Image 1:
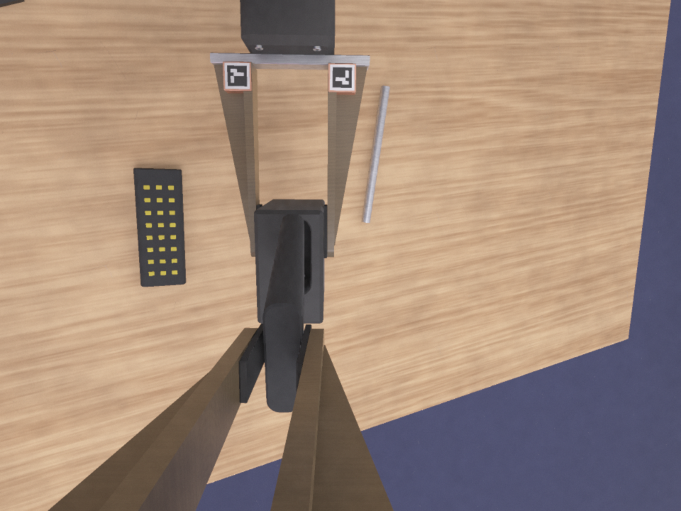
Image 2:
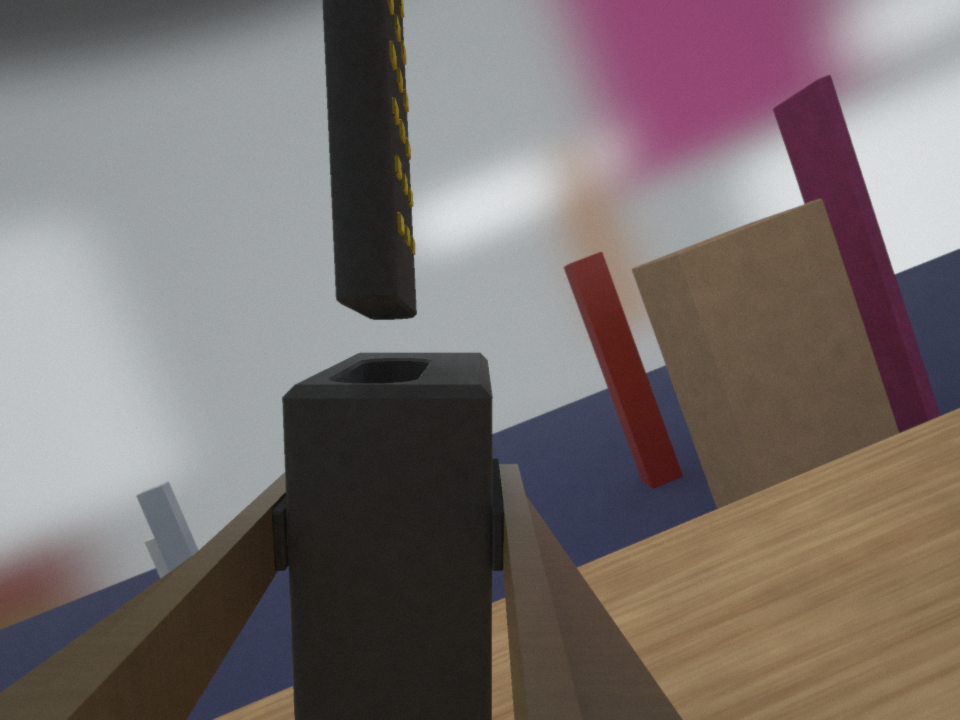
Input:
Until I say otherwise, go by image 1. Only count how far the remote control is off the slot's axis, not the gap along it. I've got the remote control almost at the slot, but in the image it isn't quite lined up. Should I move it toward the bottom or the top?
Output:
bottom
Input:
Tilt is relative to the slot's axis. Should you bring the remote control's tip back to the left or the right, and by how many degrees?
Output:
The right, 3°
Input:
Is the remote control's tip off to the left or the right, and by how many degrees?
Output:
The left, 3°
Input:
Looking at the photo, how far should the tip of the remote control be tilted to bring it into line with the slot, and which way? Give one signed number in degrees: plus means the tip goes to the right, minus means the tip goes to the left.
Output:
3°
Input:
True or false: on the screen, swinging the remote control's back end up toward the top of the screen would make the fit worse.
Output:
False
